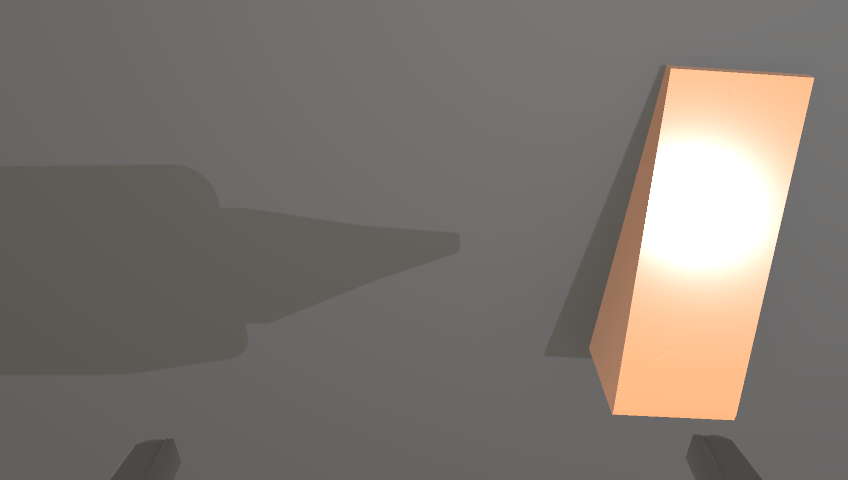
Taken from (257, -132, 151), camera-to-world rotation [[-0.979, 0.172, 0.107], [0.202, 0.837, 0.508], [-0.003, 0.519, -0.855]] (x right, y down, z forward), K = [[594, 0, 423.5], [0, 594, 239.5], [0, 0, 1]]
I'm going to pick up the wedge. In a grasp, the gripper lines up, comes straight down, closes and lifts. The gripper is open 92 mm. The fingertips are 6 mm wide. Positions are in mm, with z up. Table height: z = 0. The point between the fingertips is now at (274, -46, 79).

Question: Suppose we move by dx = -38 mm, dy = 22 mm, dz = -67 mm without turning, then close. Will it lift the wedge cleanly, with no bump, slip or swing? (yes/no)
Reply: no

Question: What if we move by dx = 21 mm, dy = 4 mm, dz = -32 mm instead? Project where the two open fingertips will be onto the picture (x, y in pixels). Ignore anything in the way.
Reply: (151, 359) and (543, 356)

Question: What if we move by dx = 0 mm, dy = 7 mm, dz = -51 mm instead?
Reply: (259, 306) and (613, 303)
